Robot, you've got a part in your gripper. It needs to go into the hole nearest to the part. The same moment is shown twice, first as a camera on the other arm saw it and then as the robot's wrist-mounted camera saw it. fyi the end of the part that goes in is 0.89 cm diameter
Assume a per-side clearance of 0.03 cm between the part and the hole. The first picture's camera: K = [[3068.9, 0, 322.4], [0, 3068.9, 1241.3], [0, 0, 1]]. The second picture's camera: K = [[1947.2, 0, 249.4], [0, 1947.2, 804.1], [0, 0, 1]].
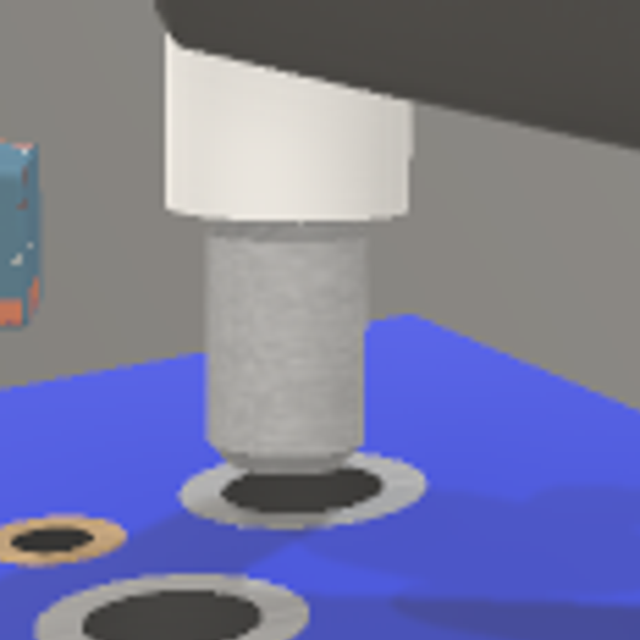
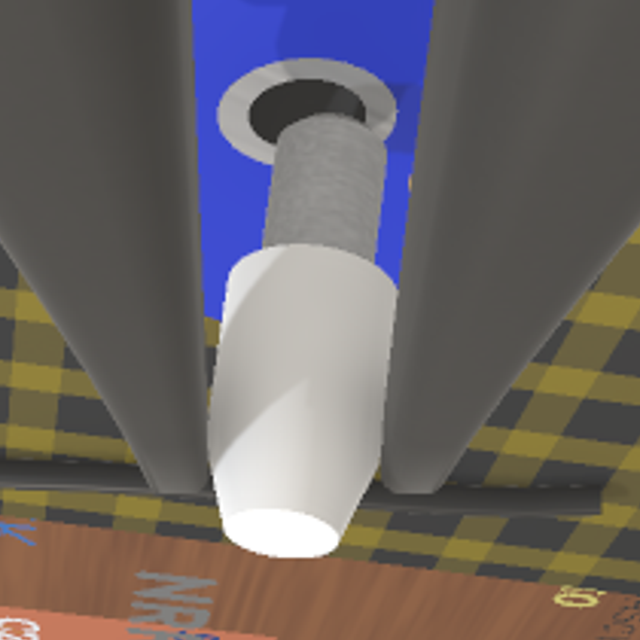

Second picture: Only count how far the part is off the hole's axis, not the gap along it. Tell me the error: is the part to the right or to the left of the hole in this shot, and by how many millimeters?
To the right, 2 millimeters
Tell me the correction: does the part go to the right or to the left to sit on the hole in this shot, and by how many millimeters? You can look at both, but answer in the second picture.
To the left, 2 millimeters
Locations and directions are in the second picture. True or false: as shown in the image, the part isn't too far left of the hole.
True
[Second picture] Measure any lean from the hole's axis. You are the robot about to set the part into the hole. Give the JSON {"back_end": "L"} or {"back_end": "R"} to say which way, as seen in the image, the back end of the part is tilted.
{"back_end": "L"}
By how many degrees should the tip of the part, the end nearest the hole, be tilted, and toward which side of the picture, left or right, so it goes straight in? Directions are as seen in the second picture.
7.2° to the left
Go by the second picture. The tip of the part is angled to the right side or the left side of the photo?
It is angled to the right side.
